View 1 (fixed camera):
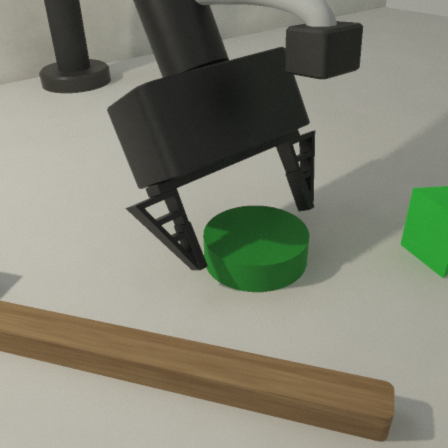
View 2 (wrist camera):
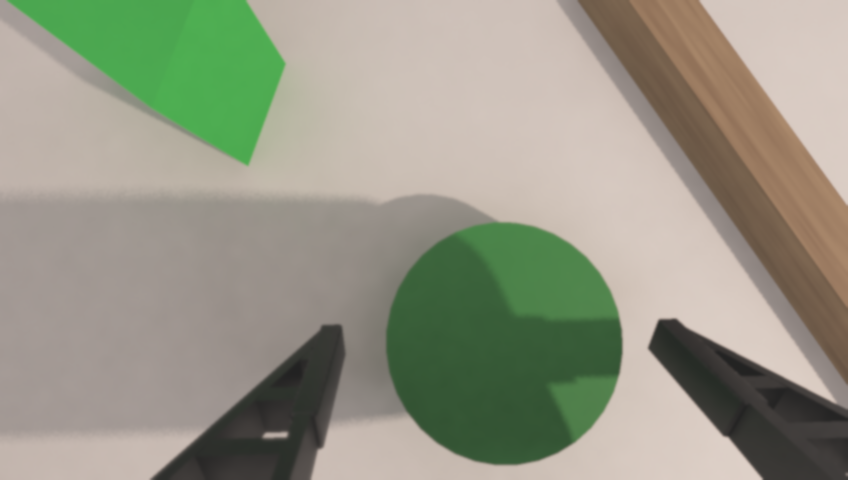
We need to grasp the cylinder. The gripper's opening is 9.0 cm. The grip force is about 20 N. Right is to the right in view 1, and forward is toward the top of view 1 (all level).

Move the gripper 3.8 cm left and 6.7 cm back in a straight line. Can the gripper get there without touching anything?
No.
